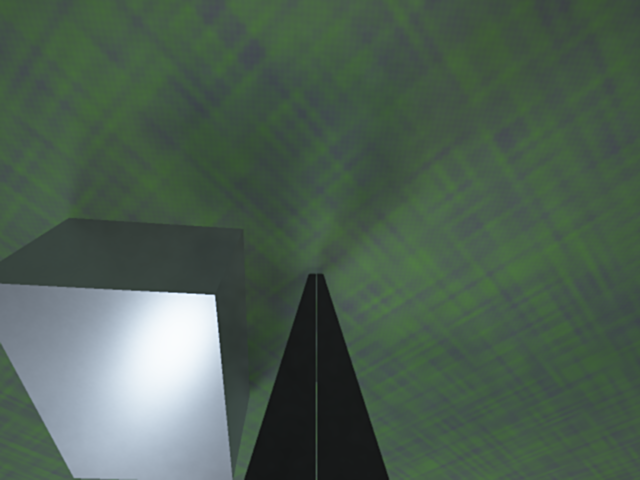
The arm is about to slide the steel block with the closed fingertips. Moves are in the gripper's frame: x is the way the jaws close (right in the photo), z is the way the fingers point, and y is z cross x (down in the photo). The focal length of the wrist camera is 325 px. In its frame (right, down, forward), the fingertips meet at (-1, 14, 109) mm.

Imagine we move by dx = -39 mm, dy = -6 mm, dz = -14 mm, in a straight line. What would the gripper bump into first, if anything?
The steel block

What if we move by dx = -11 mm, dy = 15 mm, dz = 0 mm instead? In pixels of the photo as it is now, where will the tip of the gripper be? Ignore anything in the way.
(286, 315)
